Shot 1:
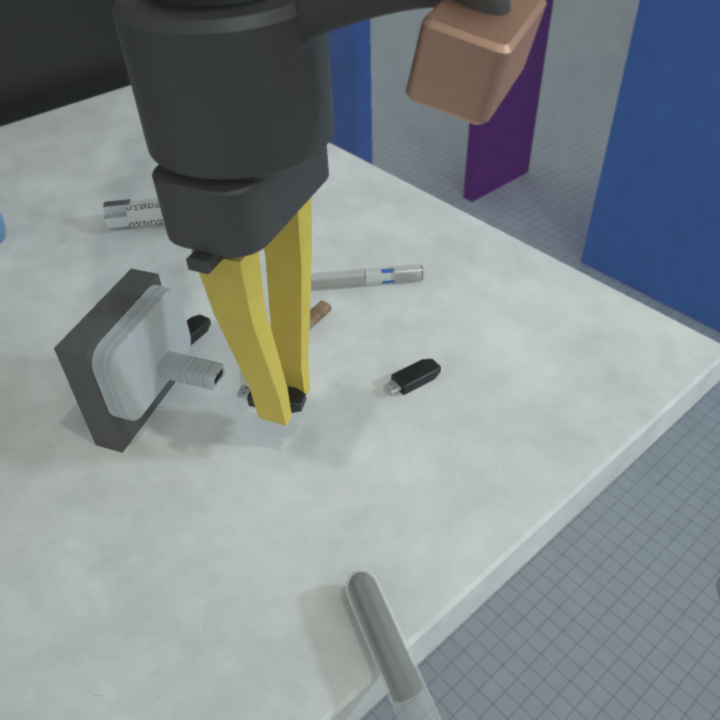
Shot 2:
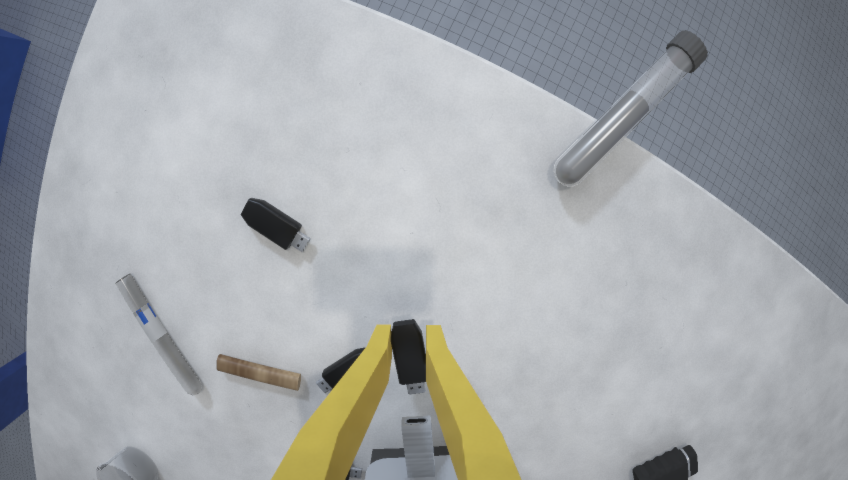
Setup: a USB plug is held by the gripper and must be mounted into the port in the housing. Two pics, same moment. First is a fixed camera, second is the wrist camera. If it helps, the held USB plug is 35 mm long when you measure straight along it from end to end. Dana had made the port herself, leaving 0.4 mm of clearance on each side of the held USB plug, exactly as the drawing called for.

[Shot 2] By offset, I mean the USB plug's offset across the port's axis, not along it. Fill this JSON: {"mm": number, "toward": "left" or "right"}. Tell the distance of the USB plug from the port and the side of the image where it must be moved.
{"mm": 1.6, "toward": "left"}
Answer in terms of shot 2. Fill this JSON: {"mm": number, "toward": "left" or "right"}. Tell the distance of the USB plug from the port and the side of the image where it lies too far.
{"mm": 1.6, "toward": "right"}
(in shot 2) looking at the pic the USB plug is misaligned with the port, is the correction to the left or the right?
to the left
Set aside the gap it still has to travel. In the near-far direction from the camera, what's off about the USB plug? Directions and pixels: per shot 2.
It's too far from the camera.
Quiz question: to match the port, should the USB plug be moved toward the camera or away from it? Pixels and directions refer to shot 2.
Toward it
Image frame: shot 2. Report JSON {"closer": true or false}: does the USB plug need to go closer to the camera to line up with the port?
{"closer": true}
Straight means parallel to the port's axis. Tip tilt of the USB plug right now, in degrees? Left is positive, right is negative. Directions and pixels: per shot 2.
-5°
